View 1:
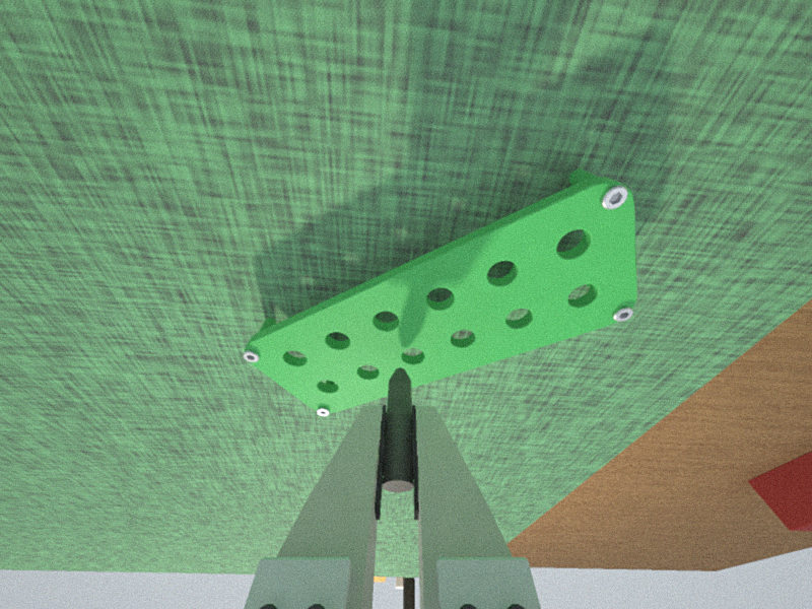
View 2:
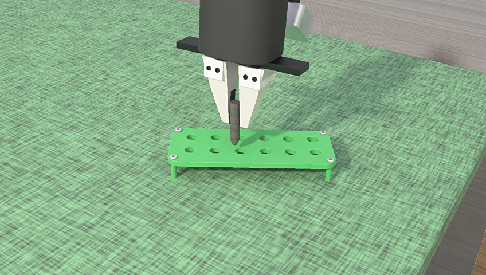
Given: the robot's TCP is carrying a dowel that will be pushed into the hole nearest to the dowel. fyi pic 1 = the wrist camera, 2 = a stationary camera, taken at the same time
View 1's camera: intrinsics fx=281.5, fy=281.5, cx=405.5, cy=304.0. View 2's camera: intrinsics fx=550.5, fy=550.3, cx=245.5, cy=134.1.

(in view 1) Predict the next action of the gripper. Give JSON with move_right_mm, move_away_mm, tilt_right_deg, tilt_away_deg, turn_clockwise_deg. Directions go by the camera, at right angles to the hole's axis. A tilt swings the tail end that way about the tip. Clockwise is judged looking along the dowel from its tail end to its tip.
{"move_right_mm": 5.2, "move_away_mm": -1.5, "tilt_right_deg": 0, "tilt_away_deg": 0, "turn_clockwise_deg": 0}
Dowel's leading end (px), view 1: (400, 370)
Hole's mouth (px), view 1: (413, 356)
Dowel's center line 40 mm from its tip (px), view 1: (397, 482)
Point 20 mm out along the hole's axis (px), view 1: (414, 399)
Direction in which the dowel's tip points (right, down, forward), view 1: [0.00, -0.62, 0.79]
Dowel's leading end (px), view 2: (234, 143)
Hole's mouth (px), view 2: (240, 150)
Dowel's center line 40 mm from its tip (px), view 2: (235, 102)
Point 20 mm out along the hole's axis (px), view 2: (241, 130)
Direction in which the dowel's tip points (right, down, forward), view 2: [-0.03, 0.87, 0.50]
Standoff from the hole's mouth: 0.6 cm
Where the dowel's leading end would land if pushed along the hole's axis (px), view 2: (234, 149)
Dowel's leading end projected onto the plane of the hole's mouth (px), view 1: (400, 359)
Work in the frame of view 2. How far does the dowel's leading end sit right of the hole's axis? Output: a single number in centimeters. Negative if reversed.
-0.5
